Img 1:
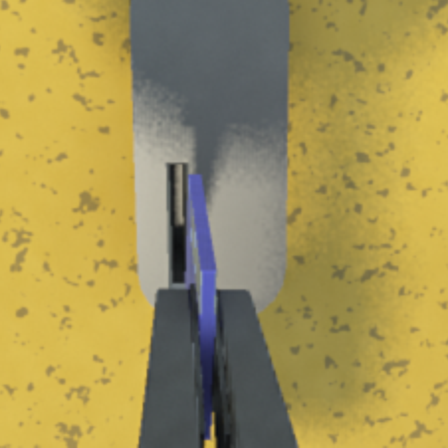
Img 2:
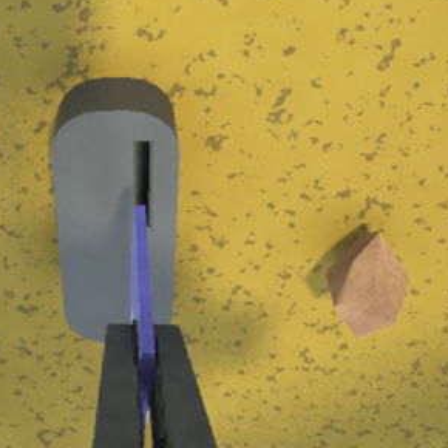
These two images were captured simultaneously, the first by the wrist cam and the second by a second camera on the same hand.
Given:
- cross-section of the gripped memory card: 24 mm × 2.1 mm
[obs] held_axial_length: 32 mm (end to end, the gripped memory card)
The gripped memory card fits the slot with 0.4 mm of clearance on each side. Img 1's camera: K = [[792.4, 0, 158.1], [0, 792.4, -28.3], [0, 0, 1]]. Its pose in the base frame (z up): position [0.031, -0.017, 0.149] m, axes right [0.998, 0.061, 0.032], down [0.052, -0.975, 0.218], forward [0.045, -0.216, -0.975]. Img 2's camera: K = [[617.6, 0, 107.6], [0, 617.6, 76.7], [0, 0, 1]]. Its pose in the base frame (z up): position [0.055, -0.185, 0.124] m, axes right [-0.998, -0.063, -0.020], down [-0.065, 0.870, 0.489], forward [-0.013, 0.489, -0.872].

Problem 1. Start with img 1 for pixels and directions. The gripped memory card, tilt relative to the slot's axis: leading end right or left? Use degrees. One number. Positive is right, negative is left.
1

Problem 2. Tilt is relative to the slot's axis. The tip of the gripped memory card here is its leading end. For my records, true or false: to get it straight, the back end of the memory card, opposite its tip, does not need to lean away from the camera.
False

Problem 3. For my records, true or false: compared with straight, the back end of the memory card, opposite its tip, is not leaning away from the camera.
True

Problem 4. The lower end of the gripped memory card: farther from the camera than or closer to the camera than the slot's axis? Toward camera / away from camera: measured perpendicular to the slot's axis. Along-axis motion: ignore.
closer

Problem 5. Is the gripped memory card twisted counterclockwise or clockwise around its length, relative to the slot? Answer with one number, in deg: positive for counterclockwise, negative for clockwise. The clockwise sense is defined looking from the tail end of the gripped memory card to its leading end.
-3

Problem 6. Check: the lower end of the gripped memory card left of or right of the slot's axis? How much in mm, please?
2 mm right

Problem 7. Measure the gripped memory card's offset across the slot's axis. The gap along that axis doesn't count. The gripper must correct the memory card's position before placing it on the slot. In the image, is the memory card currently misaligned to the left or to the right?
To the right
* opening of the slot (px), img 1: [178, 226]
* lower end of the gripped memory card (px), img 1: [192, 241]
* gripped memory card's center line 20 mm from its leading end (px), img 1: [200, 306]
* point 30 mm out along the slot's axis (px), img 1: [190, 332]
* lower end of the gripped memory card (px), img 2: [136, 244]
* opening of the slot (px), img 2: [143, 188]
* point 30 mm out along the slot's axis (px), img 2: [147, 293]
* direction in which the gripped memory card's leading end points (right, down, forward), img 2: [0.00, -0.56, 0.83]
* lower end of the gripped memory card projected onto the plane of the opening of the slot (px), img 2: [135, 204]
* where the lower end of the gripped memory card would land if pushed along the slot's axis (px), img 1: [187, 203]

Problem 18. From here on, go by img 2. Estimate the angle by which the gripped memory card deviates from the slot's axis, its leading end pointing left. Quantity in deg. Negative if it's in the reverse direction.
1

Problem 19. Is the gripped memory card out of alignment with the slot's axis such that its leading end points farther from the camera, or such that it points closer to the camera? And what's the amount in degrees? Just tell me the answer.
5° closer

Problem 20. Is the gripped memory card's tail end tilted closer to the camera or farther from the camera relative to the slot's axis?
farther
